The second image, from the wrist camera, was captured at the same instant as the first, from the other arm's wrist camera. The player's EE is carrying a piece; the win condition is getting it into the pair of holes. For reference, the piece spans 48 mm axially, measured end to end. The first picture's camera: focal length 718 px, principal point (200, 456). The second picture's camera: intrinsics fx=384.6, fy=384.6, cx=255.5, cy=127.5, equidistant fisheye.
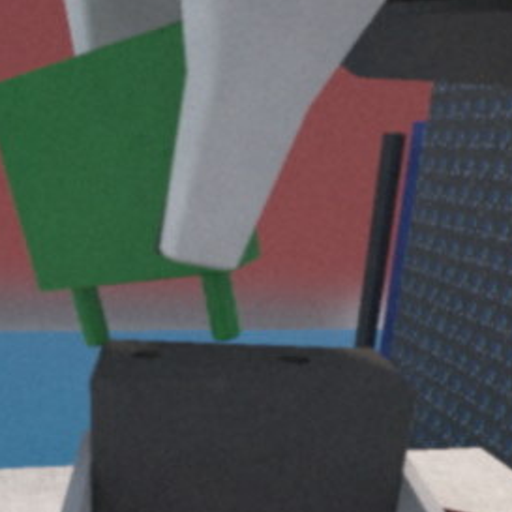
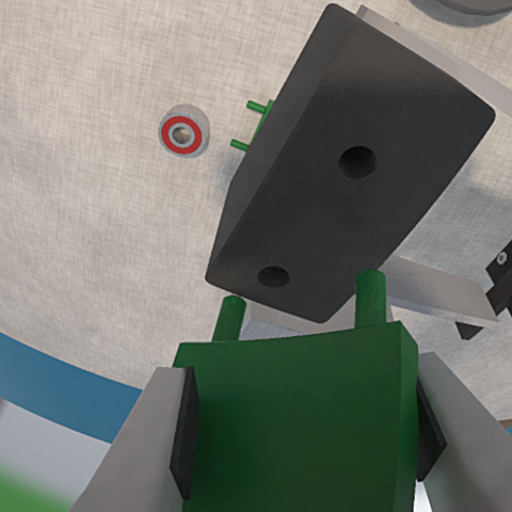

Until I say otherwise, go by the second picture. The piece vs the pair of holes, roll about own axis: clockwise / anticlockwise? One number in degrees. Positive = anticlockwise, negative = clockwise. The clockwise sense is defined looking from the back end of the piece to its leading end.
-32
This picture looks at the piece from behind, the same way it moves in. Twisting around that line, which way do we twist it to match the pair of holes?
Counterclockwise.
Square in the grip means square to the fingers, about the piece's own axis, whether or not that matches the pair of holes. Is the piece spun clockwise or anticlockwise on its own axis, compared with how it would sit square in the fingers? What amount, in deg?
anticlockwise, 33°
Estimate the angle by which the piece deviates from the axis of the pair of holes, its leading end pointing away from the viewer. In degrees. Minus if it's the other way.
-12
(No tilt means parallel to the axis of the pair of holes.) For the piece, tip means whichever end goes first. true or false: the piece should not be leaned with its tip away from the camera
false
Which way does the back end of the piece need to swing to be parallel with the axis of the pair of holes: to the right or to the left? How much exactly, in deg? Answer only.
right, 7°
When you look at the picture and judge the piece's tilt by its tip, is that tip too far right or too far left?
The tip is too far right.
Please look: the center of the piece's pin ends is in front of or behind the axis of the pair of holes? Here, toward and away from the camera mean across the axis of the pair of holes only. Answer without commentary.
behind
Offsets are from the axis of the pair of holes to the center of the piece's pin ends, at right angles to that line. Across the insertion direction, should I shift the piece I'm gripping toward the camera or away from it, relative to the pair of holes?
I should shift it toward the camera.
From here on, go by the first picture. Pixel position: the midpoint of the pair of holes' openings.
(221, 357)
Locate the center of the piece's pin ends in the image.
(159, 341)
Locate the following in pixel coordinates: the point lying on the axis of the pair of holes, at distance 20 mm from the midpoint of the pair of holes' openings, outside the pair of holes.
(227, 250)
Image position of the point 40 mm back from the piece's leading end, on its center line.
(105, 107)
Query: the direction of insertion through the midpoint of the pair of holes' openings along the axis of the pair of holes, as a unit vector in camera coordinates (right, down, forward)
[-0.05, 0.92, 0.39]
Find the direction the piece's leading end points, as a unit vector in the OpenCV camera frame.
[0.20, 0.90, 0.39]
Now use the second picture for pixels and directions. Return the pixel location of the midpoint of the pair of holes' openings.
(312, 227)
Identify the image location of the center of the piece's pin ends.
(297, 290)
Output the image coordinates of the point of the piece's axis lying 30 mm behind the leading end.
(270, 447)
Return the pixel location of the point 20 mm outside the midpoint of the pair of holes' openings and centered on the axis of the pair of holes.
(316, 316)
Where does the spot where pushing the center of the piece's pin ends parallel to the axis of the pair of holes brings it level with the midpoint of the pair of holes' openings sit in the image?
(297, 276)
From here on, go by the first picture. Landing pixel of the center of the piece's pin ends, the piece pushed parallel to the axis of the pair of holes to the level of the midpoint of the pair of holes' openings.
(158, 360)
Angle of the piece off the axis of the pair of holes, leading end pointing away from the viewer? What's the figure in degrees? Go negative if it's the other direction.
0
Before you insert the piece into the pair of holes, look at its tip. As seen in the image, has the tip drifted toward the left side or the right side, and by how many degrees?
The right side, 14 degrees
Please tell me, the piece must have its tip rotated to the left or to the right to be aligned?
To the left.
